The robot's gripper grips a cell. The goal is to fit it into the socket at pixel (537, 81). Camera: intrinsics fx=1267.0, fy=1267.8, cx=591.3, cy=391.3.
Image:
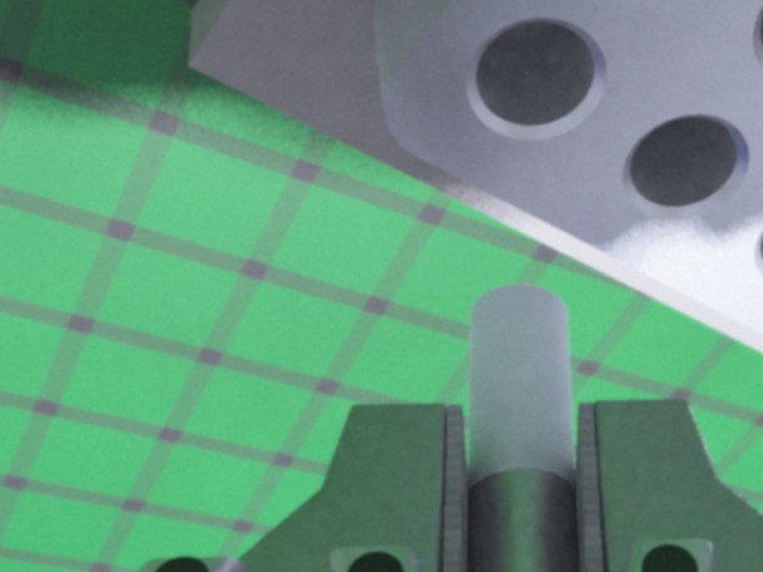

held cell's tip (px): (519, 314)
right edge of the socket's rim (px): (595, 68)
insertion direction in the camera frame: [-0.18, -0.73, 0.67]
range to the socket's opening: 13.9 cm
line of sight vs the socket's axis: 34°
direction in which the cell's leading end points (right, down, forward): [-0.05, -0.79, 0.62]
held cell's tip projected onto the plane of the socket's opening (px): (499, 216)

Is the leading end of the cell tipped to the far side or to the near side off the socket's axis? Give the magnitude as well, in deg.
near side, 3°

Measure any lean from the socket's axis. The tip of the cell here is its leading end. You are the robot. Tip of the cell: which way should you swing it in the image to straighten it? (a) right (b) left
b

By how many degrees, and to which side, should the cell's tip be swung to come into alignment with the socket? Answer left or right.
8 degrees, left

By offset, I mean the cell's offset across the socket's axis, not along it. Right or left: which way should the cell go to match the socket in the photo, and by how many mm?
Right, 7.5 mm

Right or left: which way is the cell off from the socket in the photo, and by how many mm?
Left, 7.5 mm

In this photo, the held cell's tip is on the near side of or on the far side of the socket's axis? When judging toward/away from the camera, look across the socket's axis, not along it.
far side
